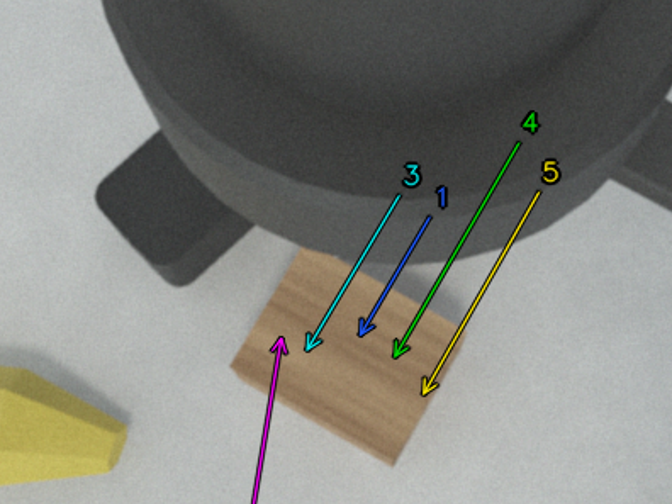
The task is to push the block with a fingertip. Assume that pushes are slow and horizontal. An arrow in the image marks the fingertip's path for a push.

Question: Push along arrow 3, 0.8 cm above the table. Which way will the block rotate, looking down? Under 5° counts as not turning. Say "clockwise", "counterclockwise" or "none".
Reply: counterclockwise
